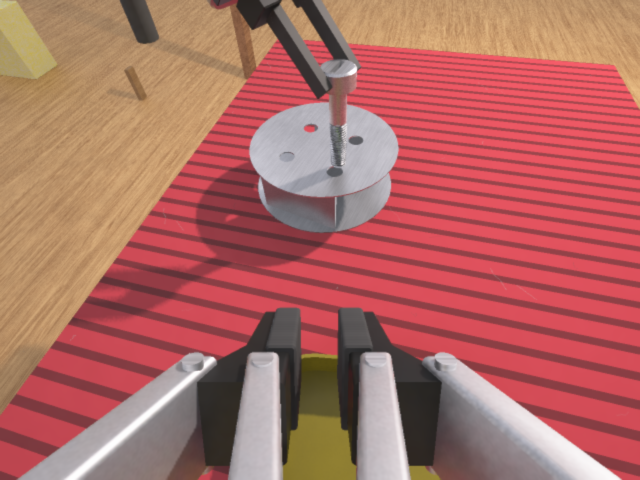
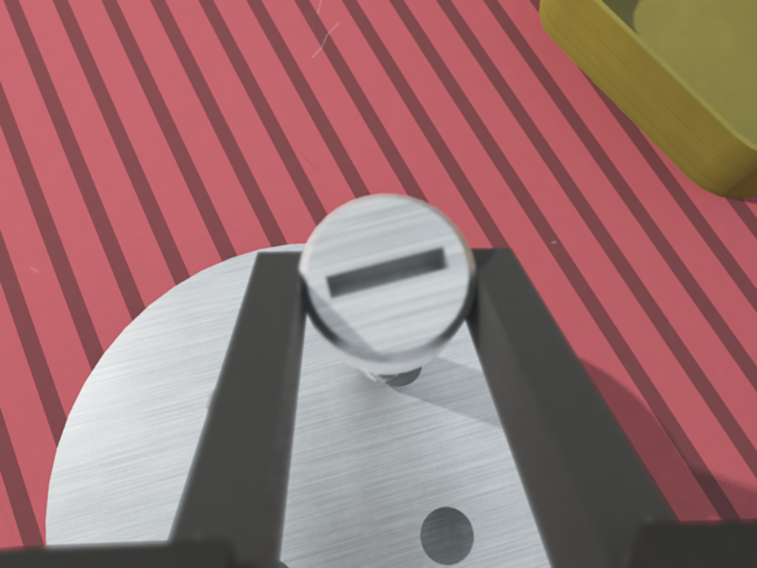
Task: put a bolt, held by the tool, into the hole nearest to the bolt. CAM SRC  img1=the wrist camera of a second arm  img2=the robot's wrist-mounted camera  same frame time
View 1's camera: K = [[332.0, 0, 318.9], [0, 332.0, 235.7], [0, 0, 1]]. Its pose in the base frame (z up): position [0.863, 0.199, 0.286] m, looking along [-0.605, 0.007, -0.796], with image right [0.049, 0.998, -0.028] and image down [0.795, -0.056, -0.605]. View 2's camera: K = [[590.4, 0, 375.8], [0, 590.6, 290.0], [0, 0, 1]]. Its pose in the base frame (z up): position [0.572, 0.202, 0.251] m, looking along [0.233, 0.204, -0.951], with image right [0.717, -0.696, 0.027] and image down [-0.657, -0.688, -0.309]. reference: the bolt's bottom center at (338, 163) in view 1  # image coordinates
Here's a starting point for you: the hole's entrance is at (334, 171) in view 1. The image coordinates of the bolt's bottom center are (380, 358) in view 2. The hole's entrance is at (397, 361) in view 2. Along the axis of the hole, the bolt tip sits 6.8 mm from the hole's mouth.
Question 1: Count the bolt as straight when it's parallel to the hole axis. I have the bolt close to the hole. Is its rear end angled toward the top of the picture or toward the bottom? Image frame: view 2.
Bottom
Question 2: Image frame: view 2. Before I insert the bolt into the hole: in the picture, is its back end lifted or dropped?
Dropped
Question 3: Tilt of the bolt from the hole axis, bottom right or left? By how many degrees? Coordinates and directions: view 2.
Right, 1°
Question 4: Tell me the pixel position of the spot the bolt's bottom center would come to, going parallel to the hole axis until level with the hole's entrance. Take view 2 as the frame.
(380, 362)
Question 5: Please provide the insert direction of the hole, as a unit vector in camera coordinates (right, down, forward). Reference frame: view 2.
[-0.03, 0.31, 0.95]
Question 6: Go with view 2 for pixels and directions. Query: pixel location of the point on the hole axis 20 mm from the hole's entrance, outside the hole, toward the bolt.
(402, 348)
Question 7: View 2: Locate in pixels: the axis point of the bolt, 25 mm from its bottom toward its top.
(381, 344)
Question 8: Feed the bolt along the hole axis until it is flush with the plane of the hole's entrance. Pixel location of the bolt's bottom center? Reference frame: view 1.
(338, 168)
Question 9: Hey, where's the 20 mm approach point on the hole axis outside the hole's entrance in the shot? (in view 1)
(334, 155)
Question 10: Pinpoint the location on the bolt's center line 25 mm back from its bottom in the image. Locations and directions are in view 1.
(338, 141)
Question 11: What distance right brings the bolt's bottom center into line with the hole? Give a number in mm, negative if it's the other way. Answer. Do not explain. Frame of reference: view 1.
-3.6
